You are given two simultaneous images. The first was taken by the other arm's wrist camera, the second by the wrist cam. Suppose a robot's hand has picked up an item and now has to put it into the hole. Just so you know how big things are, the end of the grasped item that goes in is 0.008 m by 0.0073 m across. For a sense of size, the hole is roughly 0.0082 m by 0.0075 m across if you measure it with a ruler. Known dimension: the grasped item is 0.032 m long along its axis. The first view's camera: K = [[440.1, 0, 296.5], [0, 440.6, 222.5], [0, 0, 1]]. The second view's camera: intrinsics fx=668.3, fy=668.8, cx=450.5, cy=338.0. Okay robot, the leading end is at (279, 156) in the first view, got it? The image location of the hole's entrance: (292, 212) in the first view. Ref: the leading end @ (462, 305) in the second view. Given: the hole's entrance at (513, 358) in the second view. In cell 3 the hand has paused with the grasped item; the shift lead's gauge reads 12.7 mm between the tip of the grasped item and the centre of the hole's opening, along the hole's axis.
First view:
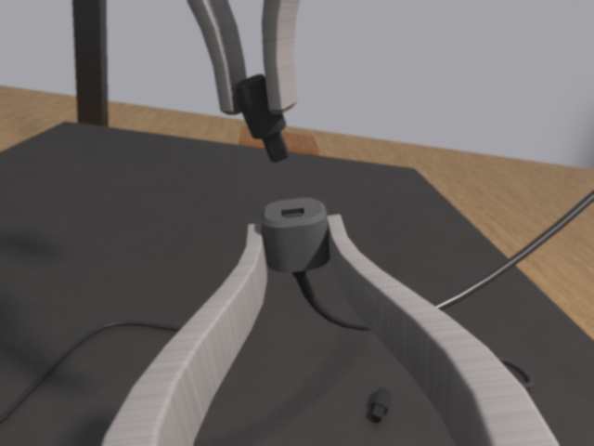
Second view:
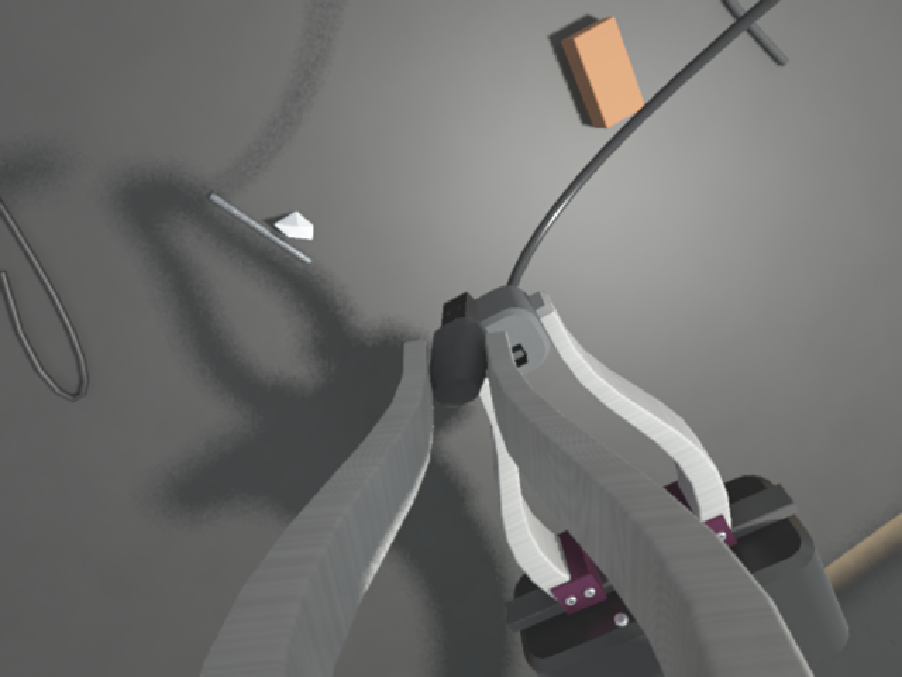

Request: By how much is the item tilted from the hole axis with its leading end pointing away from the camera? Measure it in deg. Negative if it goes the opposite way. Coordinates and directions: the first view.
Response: 11

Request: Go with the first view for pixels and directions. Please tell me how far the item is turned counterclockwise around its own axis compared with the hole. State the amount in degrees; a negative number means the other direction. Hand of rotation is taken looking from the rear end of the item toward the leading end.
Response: 7

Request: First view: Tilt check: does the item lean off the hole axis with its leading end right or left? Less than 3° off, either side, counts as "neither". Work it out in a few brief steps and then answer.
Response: Leading end at (279, 156)
30 mm back along its center line: (252, 86)
If it were straight, that would be at (270, 79)
The difference has a component of 19.0 px left
At about 2.72 px/mm, that's 19.0 / 2.72 = 7.0 mm
Its rear end leans asin(7.0 / 30) = 13° that way, so its leading end points right
=> right

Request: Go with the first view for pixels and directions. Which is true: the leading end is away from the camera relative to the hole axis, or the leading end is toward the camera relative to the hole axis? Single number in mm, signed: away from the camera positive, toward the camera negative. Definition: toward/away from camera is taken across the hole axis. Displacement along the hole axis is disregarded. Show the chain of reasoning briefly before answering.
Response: The first view: leading end at (279, 156), hole at (292, 212)
The second view: leading end at (462, 305), hole at (513, 358)
Let g be the gap along the axis, d the offset away from the first view's camera, and s the offset to the right in the first view
s ≈ -2.5 mm
In the first view it looks 22.9 mm out along the axis: 0.92 g + 0.39 d = 22.9
In the second view it looks -17.4 mm out along the axis: 0.49 g - 0.84 d - 0.22 s = -17.4
Solving: g = 12.7 mm, d = 28.8 mm
=> 28.8
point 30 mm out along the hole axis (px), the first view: (283, 128)
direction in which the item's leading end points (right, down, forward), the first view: [0.31, 0.76, 0.57]
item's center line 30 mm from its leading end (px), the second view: (456, 386)
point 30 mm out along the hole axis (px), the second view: (528, 411)
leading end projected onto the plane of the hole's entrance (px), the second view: (460, 287)
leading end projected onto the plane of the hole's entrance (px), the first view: (283, 186)
